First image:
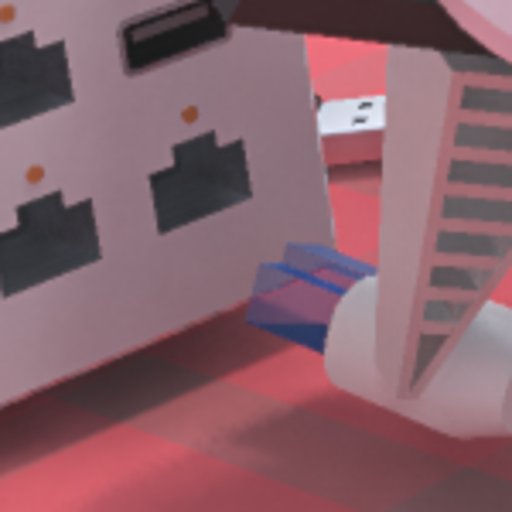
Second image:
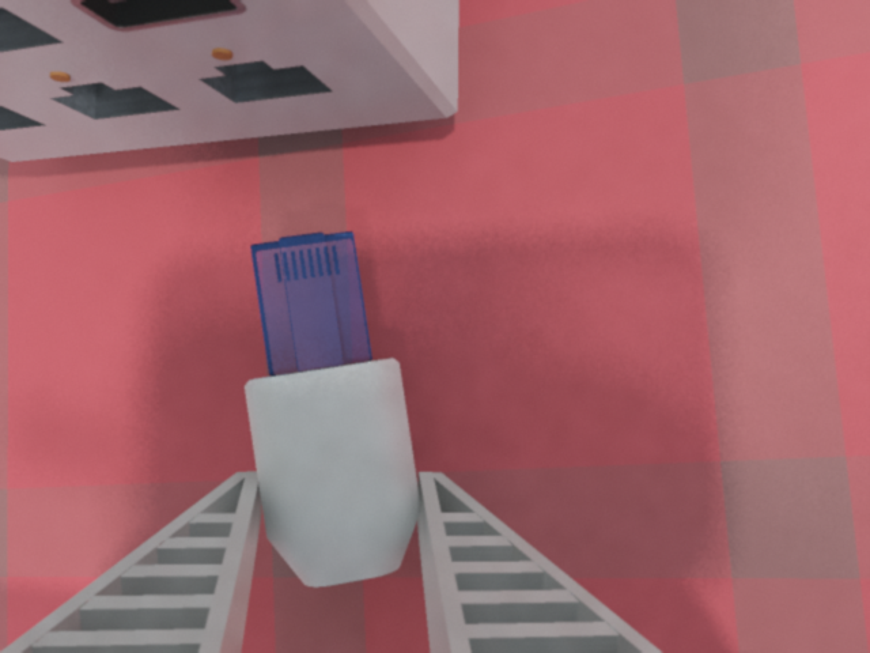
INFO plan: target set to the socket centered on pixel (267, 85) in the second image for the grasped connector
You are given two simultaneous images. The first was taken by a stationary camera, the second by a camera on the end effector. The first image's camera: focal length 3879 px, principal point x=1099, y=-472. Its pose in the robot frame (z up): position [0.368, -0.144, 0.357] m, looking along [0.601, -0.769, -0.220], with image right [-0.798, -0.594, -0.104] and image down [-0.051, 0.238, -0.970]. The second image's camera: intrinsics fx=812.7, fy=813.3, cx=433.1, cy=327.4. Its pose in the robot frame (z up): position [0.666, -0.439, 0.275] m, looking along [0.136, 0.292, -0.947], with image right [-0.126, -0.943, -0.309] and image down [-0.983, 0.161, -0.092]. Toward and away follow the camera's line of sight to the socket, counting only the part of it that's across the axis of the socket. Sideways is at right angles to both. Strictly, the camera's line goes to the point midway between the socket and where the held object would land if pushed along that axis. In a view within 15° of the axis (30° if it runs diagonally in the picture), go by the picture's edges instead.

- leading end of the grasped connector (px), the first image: x=289, y=291
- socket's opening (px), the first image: x=201, y=186
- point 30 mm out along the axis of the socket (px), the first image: x=352, y=244
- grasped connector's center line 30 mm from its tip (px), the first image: x=481, y=371
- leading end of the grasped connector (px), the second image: x=303, y=241
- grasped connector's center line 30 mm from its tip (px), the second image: x=341, y=497
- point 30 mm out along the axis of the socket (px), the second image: x=258, y=364
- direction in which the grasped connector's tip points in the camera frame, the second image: [-0.15, -0.99, 0.02]
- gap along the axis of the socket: 15.2 mm
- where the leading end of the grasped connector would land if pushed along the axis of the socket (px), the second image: x=306, y=114
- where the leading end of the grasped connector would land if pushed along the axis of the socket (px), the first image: x=214, y=261
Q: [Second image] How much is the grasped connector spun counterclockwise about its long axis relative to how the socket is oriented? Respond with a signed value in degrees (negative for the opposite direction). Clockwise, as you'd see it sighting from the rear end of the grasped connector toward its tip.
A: -24
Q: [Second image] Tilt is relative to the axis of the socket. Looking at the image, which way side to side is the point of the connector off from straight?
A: Left
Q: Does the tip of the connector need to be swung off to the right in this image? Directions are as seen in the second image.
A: Yes.
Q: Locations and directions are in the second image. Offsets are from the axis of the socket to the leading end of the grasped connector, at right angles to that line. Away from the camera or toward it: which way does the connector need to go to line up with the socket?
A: toward
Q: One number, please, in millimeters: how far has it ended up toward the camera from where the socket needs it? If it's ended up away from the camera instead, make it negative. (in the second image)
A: -7.9 mm
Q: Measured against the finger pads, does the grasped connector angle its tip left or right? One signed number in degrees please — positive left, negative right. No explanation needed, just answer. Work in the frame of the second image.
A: 10
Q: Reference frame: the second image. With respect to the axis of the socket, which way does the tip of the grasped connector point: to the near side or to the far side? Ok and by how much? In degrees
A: near side, 2°
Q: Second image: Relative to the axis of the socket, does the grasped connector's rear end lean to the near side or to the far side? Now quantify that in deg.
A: far side, 2°
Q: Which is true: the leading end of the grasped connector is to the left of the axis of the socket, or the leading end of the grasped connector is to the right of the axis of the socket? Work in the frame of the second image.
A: right
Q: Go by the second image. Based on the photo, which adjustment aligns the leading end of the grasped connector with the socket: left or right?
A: left
